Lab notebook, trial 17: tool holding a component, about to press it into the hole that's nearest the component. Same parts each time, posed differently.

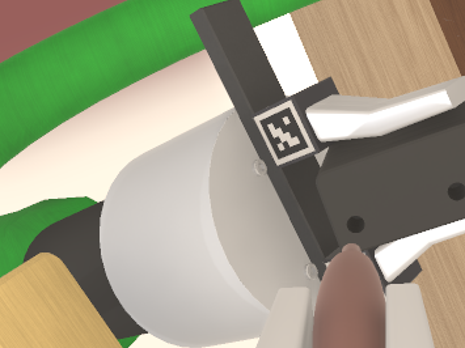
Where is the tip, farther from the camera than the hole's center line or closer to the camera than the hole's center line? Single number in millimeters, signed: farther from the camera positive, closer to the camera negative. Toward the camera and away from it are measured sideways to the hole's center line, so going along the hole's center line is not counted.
-1.5

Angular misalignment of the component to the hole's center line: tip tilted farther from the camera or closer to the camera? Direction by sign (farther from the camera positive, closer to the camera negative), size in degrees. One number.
0.5

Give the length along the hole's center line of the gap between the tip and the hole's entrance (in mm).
24.2

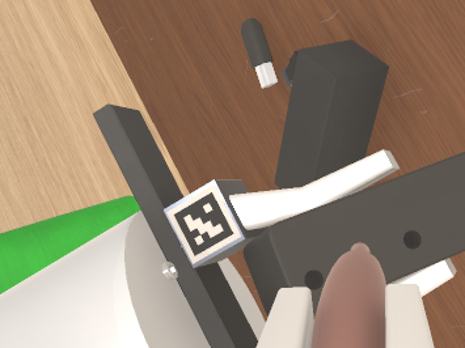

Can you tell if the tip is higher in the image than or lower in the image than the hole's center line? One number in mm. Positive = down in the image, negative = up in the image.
-2.6

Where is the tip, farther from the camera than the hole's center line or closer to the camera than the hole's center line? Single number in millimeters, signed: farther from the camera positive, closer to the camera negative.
8.1

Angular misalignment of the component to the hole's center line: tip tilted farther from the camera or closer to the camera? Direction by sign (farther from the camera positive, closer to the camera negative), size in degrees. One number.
26.9

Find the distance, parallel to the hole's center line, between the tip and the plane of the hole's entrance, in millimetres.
Hard to tell from nearly end-on: roughly 8 to 25 mm. A look from the side would help.
